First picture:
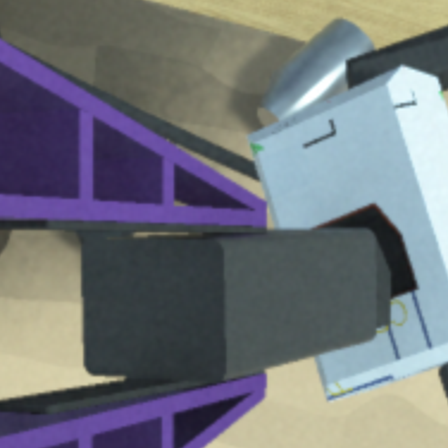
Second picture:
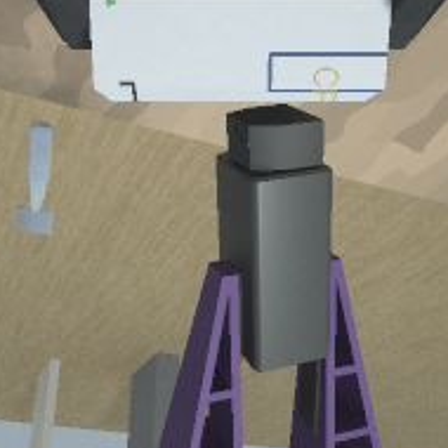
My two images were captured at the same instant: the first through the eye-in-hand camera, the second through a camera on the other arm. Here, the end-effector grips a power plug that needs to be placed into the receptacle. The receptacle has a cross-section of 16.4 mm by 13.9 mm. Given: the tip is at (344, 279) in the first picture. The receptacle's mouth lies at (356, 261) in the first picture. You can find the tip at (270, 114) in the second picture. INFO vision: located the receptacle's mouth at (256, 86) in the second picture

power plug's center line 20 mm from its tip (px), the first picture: (273, 290)
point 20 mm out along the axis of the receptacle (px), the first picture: (289, 263)
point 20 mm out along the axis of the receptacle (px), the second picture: (254, 194)
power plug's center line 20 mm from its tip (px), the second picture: (272, 218)
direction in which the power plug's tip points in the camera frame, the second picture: [-0.04, -0.94, -0.35]
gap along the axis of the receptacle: 5.1 mm
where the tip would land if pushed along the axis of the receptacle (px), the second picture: (271, 86)
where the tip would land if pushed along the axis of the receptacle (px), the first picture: (359, 278)
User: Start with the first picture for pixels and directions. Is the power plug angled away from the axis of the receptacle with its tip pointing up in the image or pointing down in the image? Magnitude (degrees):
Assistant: 2.5 degrees up
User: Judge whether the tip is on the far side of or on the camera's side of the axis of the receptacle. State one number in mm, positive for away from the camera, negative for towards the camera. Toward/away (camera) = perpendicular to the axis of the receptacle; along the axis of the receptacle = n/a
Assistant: -0.5
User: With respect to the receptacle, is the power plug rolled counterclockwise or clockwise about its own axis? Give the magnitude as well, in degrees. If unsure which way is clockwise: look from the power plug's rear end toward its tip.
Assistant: 19.6 degrees clockwise
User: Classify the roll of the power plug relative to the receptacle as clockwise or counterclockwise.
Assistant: clockwise
